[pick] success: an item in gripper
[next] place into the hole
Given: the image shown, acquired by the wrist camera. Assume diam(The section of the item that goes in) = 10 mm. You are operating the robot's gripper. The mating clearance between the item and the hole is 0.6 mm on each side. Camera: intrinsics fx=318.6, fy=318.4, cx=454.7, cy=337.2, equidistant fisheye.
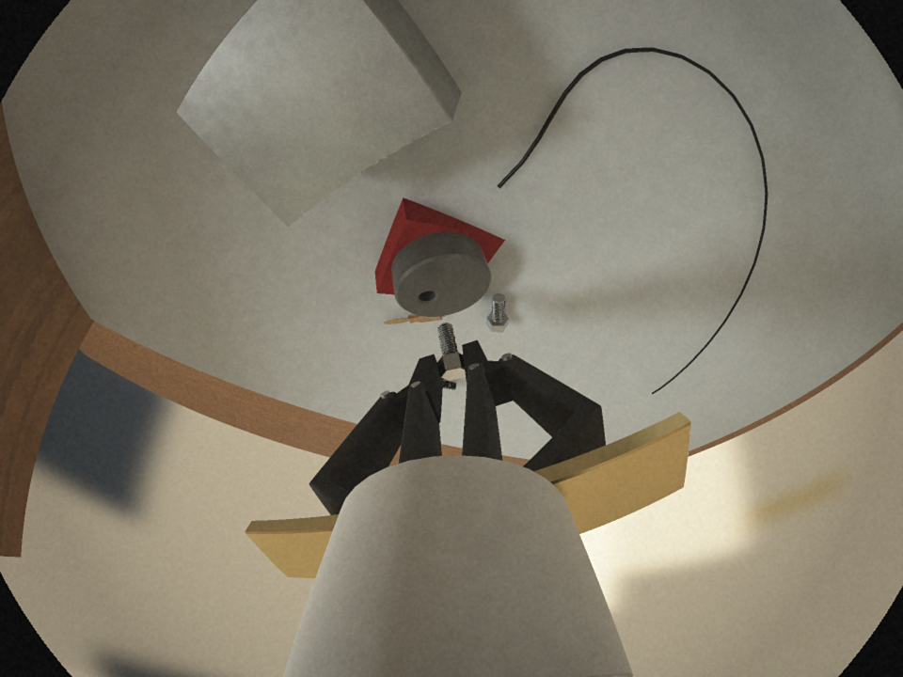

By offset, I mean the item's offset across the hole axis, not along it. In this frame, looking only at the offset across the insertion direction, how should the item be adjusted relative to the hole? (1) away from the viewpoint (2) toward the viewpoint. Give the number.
2
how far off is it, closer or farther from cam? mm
farther, 4.9 mm
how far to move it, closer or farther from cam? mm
closer, 4.9 mm
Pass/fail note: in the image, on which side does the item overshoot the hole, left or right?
Right
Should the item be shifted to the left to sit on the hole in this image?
Yes
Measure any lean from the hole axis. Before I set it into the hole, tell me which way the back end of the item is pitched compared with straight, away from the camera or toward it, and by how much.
Toward the camera by 4°
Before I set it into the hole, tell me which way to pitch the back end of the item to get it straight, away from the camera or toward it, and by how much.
Away from the camera by 4°
